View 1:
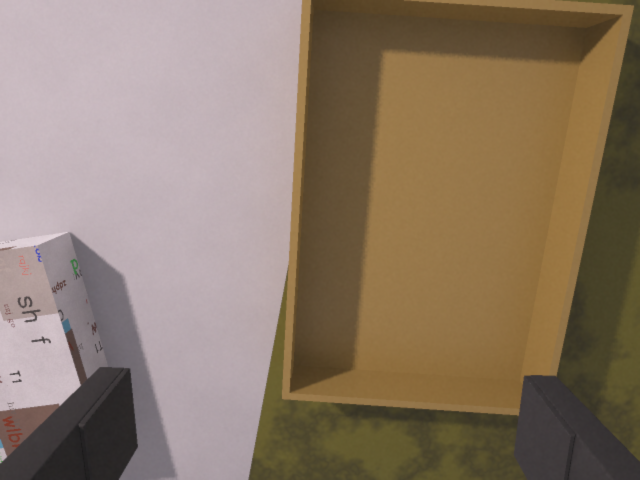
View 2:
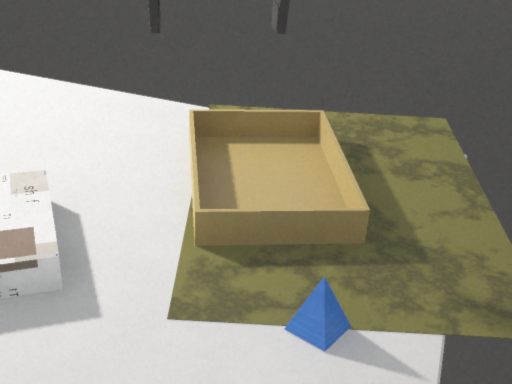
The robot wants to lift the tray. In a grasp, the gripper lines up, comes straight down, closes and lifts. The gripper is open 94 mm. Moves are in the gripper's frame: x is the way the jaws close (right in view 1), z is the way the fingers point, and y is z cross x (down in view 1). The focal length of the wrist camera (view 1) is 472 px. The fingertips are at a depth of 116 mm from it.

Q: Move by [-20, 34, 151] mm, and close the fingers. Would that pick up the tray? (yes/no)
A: yes

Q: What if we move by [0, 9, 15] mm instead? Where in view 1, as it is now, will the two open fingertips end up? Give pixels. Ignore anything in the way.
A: [158, 403] and [493, 410]

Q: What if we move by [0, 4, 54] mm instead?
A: [195, 328] and [458, 332]
